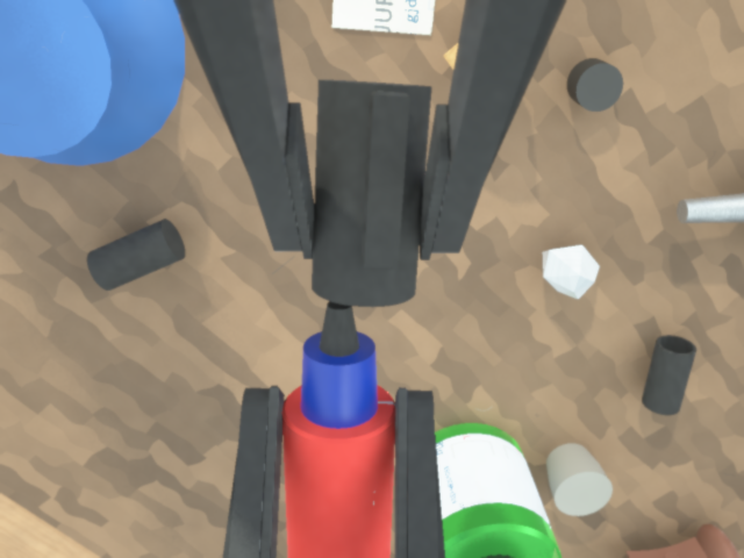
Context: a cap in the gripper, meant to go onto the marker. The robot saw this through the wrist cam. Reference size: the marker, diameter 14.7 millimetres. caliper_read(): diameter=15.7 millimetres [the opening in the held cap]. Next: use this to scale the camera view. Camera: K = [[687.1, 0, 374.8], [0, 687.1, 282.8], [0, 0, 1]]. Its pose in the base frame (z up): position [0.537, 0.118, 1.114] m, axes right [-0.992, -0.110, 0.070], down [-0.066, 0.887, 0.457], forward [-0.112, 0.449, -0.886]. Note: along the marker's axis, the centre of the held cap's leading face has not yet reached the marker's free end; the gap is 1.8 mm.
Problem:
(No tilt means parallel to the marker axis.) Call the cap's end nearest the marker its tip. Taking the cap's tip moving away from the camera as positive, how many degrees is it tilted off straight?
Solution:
-7.7°
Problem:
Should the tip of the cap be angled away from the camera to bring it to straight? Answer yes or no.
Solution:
yes
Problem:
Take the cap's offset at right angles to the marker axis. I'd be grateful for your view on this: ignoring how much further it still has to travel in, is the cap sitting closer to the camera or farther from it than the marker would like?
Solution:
farther
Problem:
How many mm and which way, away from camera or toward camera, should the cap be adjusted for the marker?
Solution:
2.1 mm toward the camera.
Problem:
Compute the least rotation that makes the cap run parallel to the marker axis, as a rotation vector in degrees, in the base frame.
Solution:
[-8, -1, 3]
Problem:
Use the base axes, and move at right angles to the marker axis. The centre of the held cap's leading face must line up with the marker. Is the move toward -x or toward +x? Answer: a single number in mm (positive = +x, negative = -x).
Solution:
4.4
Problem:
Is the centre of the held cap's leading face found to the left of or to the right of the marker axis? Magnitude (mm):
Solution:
Right, 4.3 mm
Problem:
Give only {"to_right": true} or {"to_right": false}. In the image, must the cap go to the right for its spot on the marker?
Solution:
{"to_right": false}
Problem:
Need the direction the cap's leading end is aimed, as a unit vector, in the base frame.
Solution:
[-0.04, 0.98, 0.17]
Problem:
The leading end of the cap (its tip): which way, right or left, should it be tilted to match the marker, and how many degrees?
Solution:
Right, 2.3°
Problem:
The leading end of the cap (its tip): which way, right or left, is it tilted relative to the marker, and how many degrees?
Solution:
Left, 2.3°
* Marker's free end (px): (339, 304)
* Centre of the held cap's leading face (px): (363, 290)
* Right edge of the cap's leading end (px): (415, 292)
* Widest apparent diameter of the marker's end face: 25 px
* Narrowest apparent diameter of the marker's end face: 11 px
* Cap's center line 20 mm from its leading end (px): (369, 179)
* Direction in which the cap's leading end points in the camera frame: [-0.06, 0.95, 0.29]
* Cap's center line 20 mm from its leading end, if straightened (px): (365, 182)
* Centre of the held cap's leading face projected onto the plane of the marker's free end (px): (363, 299)
